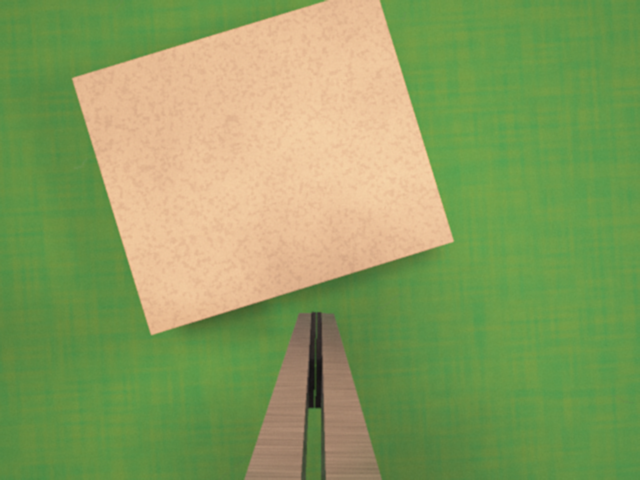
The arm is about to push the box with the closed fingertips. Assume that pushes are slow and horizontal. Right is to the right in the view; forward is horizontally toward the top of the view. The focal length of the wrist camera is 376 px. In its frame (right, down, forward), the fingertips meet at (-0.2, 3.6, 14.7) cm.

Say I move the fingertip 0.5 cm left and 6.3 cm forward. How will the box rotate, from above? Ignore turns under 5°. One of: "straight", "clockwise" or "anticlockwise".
anticlockwise

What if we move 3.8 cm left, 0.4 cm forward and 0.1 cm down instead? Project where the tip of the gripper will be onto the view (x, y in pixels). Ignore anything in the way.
(220, 321)

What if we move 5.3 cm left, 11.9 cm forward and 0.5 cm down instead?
(185, 35)
